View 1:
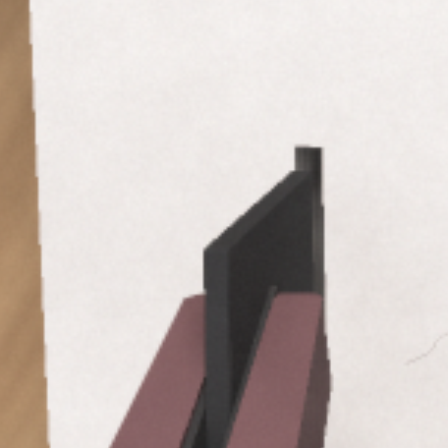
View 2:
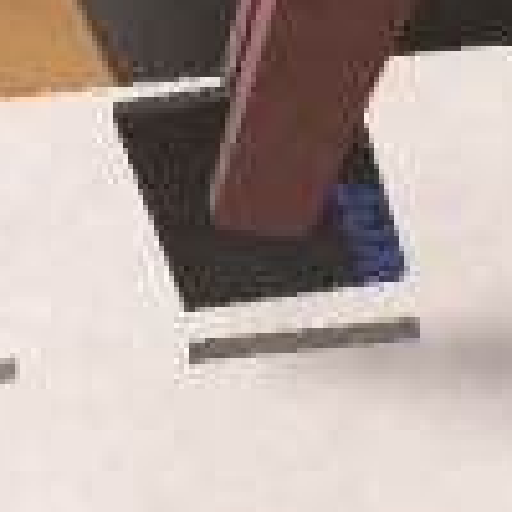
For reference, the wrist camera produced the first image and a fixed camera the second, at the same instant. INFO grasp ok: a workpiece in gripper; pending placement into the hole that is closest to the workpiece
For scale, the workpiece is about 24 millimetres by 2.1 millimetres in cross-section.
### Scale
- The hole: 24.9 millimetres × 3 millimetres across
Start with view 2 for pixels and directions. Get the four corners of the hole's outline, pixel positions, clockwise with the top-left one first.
(188, 340), (418, 316), (419, 339), (189, 363)

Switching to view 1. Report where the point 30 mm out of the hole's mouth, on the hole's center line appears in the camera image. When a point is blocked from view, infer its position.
(226, 373)

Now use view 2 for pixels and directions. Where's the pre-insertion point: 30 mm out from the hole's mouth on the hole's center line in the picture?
(264, 166)

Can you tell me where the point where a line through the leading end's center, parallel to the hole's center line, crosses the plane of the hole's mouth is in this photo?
(305, 331)

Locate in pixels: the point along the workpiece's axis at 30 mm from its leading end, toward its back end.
(234, 103)

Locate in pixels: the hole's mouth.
(303, 340)

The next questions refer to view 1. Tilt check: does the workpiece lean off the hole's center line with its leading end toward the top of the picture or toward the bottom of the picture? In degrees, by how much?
Down, 4 degrees

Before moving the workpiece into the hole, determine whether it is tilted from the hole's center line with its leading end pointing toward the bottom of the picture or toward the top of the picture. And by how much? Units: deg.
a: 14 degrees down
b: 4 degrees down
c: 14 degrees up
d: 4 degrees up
b

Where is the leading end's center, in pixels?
(303, 286)

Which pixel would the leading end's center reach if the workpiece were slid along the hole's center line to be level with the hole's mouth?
(321, 261)

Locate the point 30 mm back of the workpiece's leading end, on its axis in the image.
(224, 389)

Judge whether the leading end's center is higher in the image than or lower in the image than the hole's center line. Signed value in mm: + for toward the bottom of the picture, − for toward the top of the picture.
0.2

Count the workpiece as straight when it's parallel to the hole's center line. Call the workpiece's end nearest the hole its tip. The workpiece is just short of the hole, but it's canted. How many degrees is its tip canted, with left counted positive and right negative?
+2°

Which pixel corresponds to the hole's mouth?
(311, 259)

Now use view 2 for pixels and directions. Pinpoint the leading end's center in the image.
(296, 289)

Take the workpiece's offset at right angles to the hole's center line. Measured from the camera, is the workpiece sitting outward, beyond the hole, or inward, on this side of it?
Outward

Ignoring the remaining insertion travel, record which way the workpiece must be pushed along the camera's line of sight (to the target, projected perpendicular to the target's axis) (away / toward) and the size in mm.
Toward, 1.1 mm
